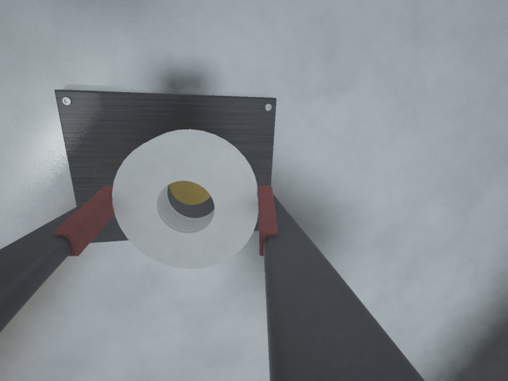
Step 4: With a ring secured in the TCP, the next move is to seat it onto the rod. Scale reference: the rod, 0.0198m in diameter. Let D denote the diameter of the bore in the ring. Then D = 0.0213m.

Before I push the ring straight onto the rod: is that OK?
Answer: Not yet. Tilt the ring's tail end 13° to the right, pivoting on its leading end. Shift the ring 2.1 mm nearer to the camera. Then slide it straight on.
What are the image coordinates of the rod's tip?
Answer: [192, 183]
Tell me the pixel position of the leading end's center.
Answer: [193, 194]
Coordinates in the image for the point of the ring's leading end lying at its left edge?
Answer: [128, 193]
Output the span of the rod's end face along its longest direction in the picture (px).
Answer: 46
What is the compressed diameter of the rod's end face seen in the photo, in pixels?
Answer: 42
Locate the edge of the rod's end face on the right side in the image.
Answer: [215, 183]
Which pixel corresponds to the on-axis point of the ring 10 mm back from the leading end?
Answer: [187, 204]
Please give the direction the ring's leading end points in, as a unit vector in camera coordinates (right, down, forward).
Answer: [0.00, -0.35, 0.94]
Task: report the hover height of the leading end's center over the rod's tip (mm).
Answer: 8.1
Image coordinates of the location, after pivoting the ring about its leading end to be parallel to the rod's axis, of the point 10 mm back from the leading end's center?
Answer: [193, 204]
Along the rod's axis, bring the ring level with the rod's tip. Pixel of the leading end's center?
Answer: [192, 188]
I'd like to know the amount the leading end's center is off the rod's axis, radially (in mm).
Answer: 2.1
